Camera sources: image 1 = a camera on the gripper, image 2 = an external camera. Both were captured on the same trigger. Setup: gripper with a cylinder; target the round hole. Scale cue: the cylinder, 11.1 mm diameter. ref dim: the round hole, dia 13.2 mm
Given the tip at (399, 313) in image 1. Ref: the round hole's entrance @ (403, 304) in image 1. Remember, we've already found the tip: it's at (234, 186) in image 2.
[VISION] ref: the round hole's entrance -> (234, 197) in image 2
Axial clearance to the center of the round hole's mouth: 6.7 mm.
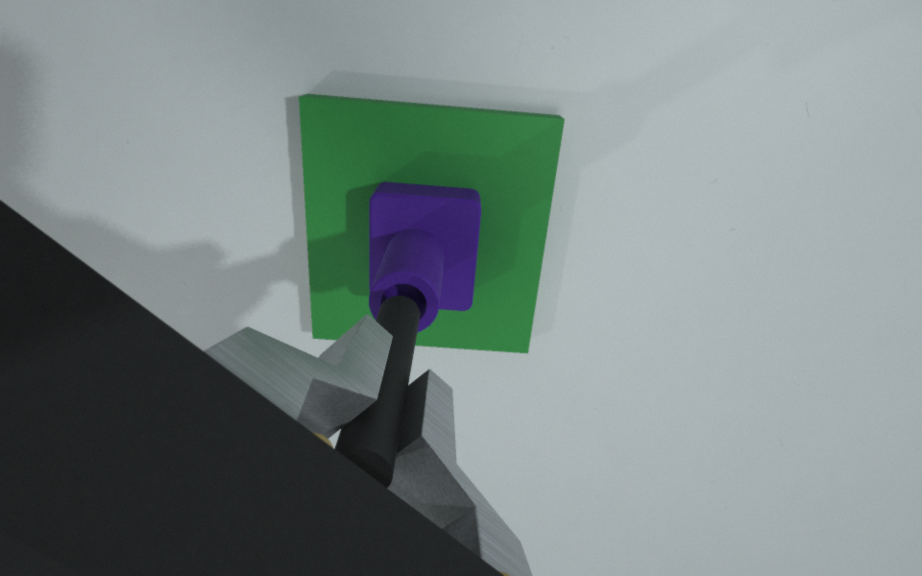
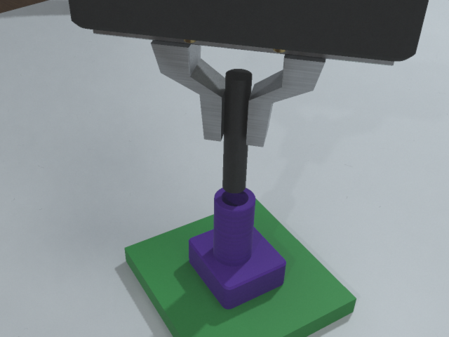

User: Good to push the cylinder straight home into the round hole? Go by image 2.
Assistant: Yes. It's lined up and straight, so guide it straight in.
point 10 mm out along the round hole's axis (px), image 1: (399, 321)
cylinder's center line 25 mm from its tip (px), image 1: (387, 365)
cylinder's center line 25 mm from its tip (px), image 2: (235, 142)
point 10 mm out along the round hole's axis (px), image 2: (235, 181)
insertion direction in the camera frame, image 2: [-0.02, 0.81, 0.59]
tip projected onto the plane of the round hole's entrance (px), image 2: (233, 197)
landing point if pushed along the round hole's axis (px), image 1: (402, 302)
